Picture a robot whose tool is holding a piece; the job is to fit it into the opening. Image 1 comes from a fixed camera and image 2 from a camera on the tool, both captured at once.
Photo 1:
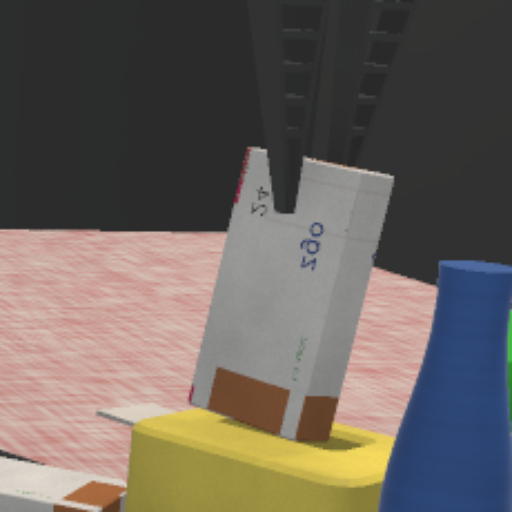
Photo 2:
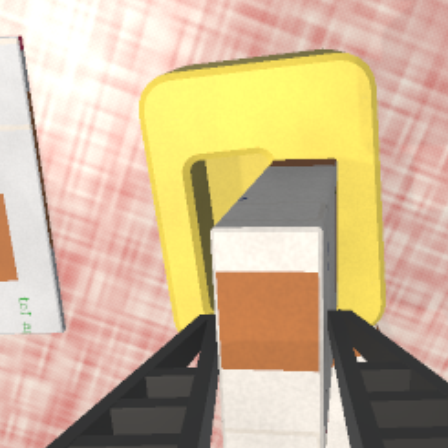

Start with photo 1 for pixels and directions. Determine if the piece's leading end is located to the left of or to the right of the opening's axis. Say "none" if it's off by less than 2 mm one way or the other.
Left

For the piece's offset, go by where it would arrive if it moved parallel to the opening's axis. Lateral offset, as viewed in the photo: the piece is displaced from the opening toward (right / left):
Left

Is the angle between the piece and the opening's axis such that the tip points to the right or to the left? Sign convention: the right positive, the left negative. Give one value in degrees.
-7

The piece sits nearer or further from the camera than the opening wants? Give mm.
Nearer, 16 mm.

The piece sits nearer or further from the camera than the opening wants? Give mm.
Nearer, 16 mm.

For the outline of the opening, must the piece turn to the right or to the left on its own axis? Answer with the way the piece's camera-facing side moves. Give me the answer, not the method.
Right

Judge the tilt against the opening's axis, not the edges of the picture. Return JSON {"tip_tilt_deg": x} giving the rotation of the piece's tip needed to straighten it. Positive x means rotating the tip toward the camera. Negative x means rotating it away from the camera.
{"tip_tilt_deg": -4}

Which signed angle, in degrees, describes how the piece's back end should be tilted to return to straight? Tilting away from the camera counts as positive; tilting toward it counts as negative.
-4°
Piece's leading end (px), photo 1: (256, 422)
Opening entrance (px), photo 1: (288, 428)
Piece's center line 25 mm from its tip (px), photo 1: (276, 341)
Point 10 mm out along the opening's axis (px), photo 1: (292, 396)
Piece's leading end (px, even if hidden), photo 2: (305, 235)
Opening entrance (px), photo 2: (238, 239)
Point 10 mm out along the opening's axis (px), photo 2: (236, 250)
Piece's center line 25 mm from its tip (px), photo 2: (298, 260)
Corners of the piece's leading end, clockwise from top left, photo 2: (274, 161), (334, 160), (334, 304), (279, 303)
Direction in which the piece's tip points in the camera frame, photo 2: [0.15, -0.30, 0.94]
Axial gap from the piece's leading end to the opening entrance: 4 mm
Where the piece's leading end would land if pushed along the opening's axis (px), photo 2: (304, 230)
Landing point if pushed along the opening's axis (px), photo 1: (254, 436)

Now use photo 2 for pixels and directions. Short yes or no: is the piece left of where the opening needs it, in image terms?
No
